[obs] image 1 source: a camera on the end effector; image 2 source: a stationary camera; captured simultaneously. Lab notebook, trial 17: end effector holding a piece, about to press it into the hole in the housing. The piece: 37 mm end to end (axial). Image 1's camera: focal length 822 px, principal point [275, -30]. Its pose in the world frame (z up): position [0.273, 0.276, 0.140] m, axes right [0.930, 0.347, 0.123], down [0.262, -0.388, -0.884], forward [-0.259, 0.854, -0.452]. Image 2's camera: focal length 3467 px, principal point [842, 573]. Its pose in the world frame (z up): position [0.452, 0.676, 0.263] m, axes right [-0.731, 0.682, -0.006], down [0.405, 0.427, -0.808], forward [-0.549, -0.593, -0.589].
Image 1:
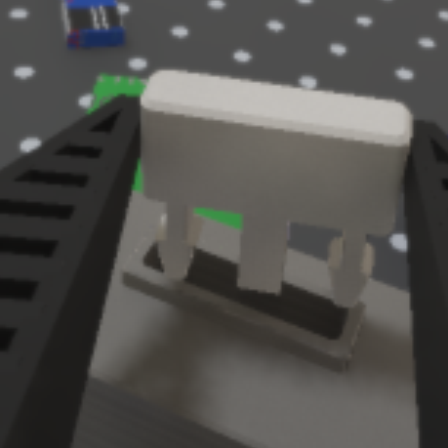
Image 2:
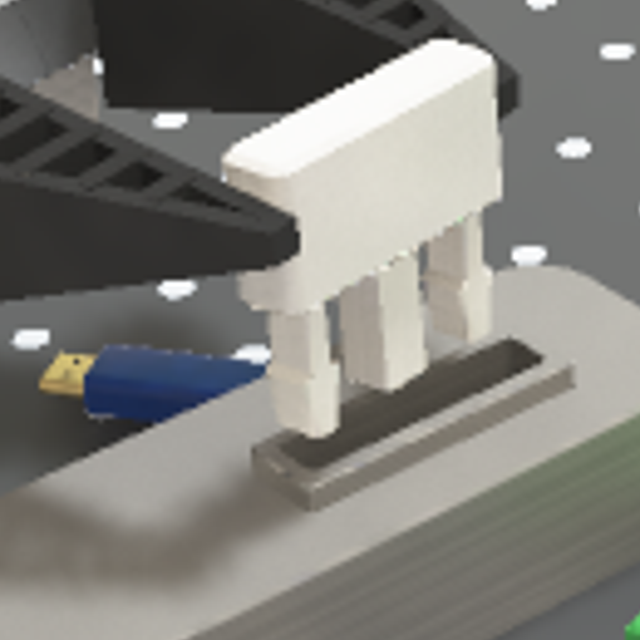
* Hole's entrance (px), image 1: [244, 285]
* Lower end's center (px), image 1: [261, 276]
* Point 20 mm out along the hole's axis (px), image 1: [257, 198]
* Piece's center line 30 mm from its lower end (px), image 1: [273, 139]
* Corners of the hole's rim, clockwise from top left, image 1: [160, 233], [351, 307], [338, 343], [139, 263]
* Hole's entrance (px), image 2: [414, 402]
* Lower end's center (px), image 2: [386, 376]
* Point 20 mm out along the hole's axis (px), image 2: [401, 264]
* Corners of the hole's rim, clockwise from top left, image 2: [273, 446], [510, 335], [549, 359], [312, 473]
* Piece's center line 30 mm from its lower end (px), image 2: [366, 155]
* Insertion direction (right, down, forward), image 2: [0.01, 0.81, 0.59]
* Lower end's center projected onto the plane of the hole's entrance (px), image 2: [389, 408]
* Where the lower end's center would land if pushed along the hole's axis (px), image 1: [258, 295]
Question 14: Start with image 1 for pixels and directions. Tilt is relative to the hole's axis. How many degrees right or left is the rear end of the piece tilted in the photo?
3° left.
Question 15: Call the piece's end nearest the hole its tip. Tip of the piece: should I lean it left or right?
Left.
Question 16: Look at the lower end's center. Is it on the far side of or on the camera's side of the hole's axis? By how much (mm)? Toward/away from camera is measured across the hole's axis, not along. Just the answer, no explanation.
Camera's side, 1.8 mm
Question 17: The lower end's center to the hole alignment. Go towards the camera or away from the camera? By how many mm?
Away, 1.8 mm
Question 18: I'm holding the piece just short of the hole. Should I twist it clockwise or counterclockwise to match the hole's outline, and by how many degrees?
Clockwise, 13 degrees.
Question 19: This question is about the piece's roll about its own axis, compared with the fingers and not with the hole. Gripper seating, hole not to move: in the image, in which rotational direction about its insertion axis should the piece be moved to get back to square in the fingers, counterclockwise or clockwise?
Counterclockwise
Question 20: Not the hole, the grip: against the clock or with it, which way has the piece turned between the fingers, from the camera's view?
with
